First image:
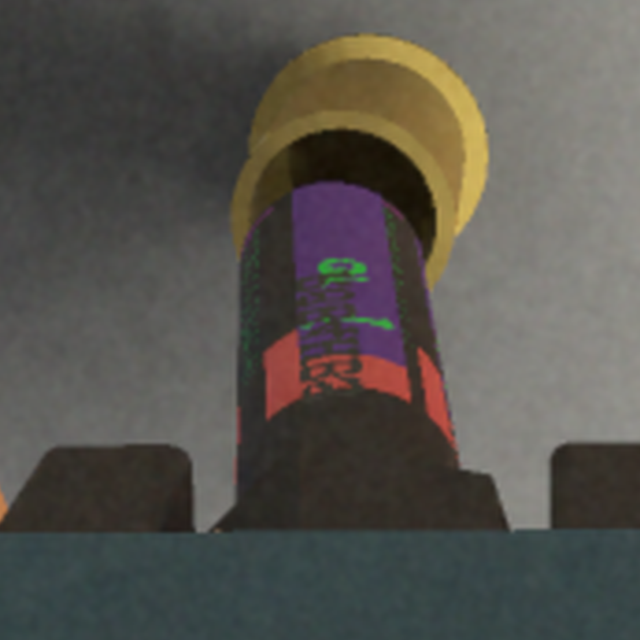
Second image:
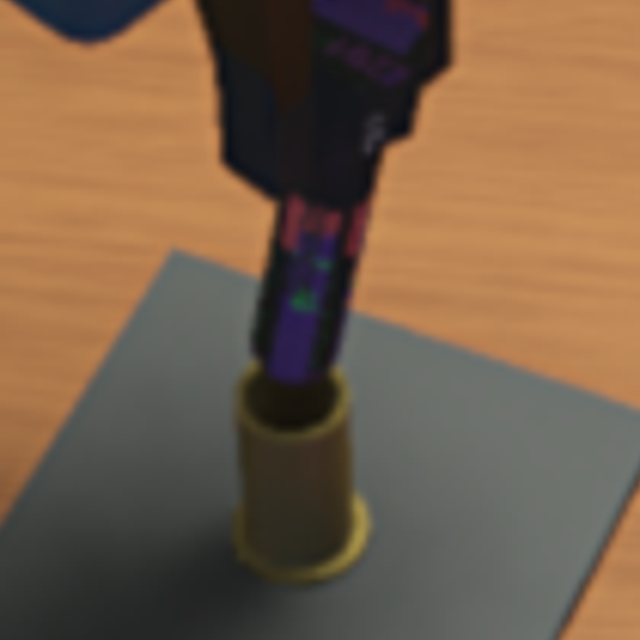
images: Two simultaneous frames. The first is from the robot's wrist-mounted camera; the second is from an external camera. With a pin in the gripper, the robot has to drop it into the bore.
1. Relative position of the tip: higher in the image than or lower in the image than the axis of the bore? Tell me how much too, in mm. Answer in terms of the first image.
Lower, 1.3 mm
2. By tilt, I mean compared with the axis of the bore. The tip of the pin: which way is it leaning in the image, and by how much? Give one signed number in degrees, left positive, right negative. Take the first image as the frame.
6°
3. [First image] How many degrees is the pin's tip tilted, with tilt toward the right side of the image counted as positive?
-6°
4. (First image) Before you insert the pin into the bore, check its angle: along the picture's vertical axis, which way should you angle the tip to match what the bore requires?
Down
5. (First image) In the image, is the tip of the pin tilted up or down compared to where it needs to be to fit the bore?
up
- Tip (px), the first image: (331, 270)
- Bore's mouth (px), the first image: (342, 221)
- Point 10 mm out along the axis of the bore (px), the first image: (333, 246)
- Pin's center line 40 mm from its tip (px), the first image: (349, 492)
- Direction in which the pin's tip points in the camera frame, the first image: [-0.12, -0.39, 0.91]
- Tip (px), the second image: (294, 345)
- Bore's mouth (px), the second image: (291, 394)
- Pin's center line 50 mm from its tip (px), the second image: (340, 128)
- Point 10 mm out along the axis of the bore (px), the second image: (289, 353)
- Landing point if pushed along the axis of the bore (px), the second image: (297, 399)
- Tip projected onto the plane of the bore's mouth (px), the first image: (344, 237)
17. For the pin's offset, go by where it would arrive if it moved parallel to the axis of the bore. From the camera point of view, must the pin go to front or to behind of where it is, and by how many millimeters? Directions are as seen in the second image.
To behind, 0.9 mm
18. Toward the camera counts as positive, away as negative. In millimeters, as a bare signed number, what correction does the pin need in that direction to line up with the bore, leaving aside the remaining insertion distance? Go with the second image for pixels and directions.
-0.9
